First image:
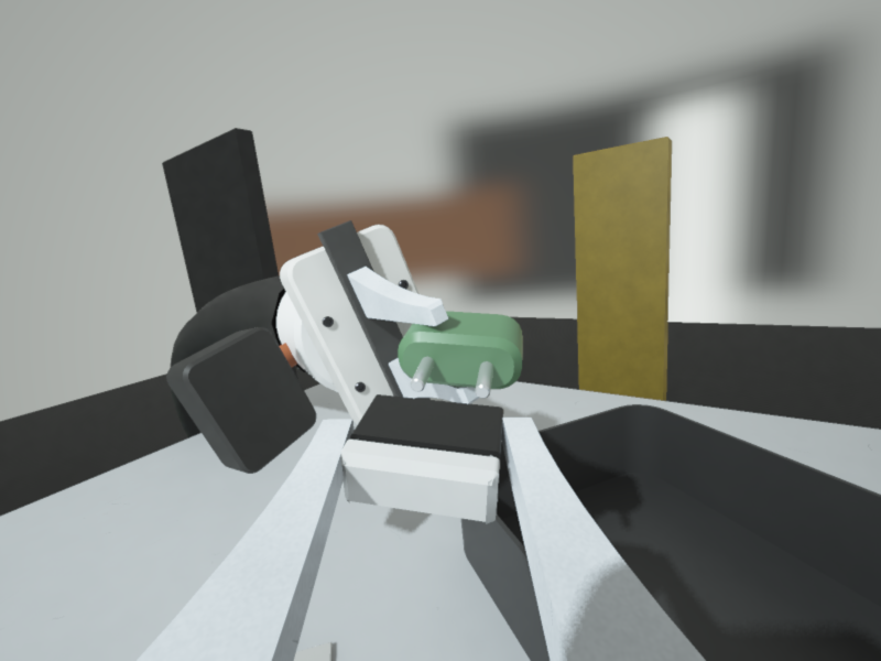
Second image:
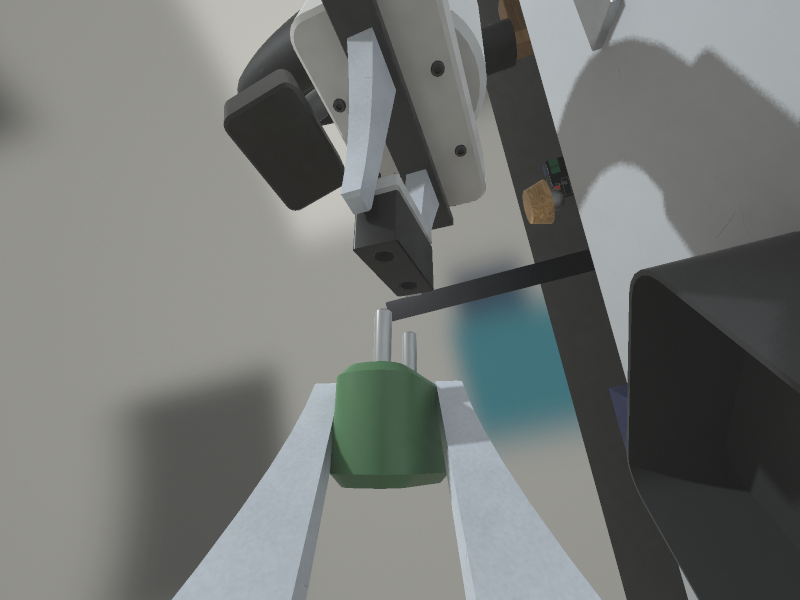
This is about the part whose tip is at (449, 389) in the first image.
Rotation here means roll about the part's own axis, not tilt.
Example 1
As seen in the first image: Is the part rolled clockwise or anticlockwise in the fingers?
clockwise
